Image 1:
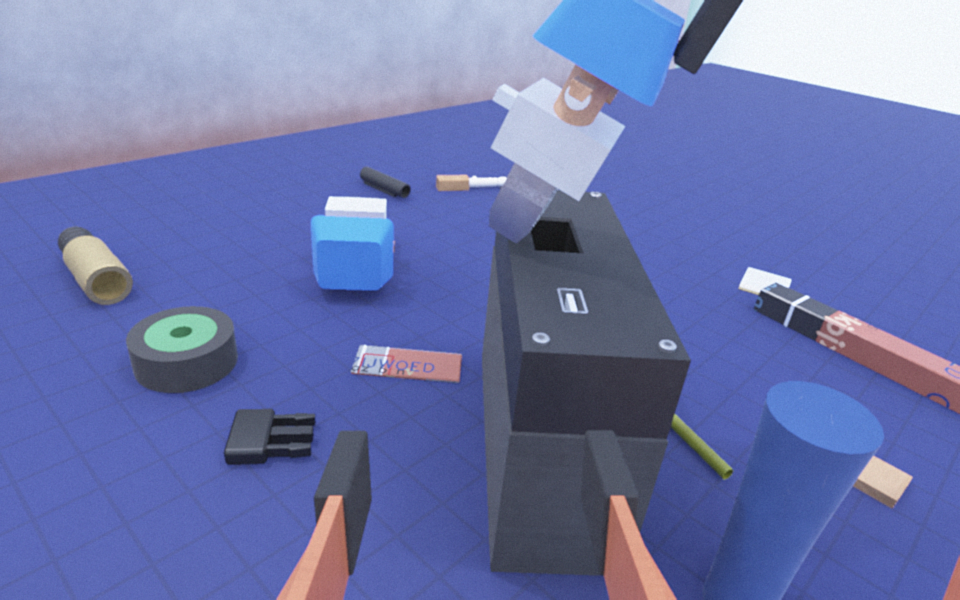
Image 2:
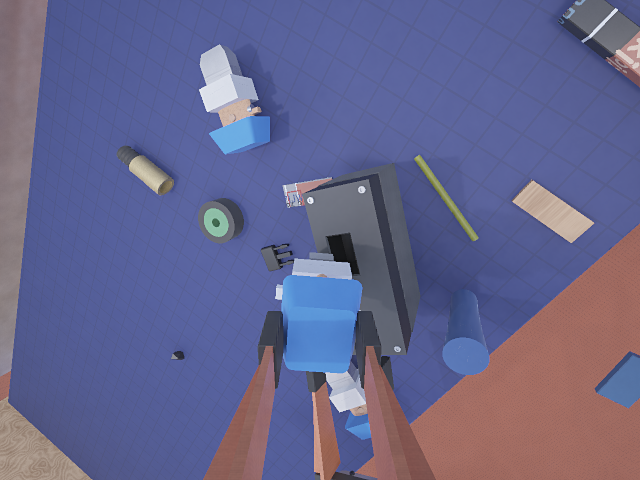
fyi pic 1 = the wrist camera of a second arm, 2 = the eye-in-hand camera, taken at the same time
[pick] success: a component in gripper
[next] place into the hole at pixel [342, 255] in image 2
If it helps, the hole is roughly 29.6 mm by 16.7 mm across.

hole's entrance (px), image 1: (553, 233)
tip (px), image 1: (510, 225)
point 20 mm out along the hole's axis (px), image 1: (560, 184)
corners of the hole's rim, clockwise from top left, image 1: (528, 216), (569, 219), (580, 252), (535, 249)
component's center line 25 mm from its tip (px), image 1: (542, 168)
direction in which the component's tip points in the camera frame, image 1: [-0.42, 0.73, 0.54]
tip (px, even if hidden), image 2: (319, 268)
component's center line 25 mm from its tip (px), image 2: (319, 283)
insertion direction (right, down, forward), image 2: [0.36, -0.31, 0.88]
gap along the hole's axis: 4.8 mm
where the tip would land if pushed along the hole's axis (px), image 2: (321, 265)
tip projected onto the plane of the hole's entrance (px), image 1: (509, 236)
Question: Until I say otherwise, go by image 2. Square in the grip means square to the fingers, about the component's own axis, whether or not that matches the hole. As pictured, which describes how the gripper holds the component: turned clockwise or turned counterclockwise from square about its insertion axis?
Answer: It's held turned clockwise from square.
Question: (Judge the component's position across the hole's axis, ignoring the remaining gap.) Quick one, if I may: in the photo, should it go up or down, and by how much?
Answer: Up, 9.8 mm
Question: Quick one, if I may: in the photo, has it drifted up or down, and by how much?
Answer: Down, 9.8 mm
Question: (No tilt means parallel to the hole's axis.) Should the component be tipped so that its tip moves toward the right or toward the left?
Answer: Its tip should move toward the right.
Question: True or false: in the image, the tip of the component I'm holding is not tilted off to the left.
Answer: False
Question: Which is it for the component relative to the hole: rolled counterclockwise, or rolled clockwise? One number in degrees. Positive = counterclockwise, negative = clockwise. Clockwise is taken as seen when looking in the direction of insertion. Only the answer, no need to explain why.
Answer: -20
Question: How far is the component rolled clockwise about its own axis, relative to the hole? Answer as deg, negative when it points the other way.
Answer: 20
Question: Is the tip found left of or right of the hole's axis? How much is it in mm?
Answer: 15.4 mm left
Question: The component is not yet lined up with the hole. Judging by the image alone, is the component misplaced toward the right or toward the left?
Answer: Toward the left
